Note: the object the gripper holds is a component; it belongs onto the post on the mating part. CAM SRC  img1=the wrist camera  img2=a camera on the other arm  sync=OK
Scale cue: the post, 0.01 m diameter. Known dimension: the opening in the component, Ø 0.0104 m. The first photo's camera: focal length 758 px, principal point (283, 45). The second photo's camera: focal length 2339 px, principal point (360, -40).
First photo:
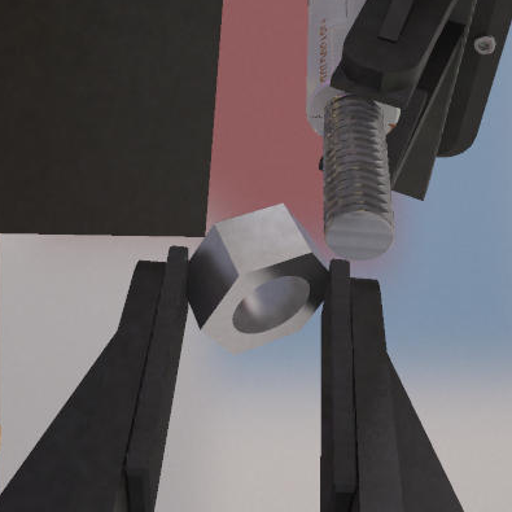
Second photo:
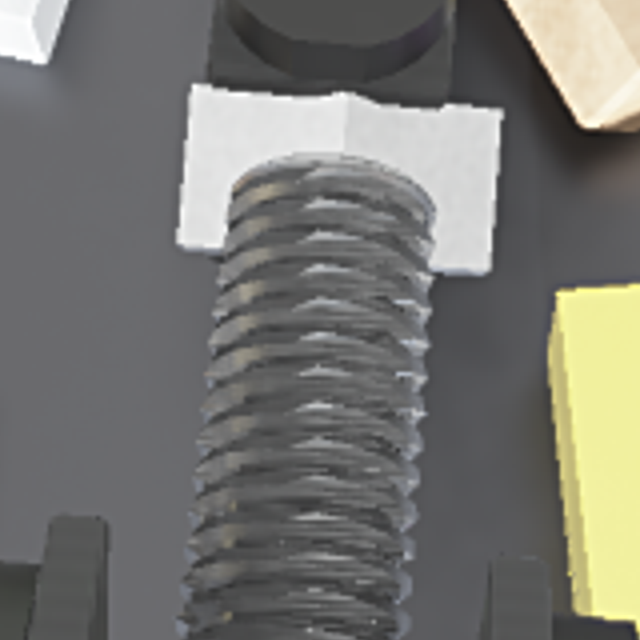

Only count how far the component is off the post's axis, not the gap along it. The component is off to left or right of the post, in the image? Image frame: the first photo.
Left
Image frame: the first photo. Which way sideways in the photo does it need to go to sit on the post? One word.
right
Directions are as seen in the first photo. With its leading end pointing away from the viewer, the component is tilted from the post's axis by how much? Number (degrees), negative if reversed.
-3
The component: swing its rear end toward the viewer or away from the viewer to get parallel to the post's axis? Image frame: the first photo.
Toward
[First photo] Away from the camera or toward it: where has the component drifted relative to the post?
Toward it
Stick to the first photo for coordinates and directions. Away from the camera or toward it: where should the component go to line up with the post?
Away from it
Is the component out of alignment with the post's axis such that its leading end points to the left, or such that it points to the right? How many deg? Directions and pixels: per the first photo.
Left, 27 deg
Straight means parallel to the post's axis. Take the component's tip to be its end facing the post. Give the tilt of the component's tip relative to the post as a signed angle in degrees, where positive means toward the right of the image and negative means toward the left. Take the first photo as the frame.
-27°
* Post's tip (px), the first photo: (359, 238)
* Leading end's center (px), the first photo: (245, 252)
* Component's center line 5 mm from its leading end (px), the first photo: (260, 282)
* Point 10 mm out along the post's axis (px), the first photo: (362, 301)
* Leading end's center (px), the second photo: (332, 261)
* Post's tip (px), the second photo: (332, 200)
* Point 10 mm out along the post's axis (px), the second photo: (349, 18)
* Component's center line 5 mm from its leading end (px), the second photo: (340, 167)
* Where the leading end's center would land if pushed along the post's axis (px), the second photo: (326, 334)
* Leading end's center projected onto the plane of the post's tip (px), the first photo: (248, 227)
